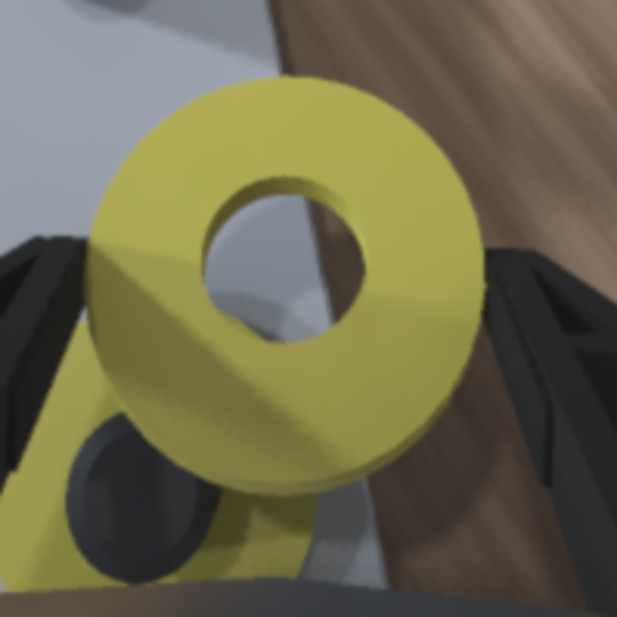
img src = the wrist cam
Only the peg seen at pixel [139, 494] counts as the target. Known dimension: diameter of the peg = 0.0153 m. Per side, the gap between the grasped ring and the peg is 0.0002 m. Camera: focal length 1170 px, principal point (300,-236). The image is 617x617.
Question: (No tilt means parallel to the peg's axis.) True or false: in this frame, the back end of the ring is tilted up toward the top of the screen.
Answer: True
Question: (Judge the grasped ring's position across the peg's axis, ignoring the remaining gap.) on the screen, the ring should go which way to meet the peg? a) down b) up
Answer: a
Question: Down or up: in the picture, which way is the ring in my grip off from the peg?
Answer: up
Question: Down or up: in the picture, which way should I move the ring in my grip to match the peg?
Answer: down
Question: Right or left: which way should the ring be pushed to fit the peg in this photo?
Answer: It should be pushed to the left.
